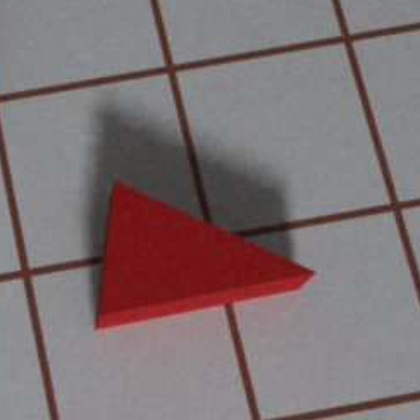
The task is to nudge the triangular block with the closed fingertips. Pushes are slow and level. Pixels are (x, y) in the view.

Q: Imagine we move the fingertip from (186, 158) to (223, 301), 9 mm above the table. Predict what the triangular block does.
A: It slides, and turns clockwise by about 35° (seen from above).

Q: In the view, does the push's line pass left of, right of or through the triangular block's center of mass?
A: Right of it

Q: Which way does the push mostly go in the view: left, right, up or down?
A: down
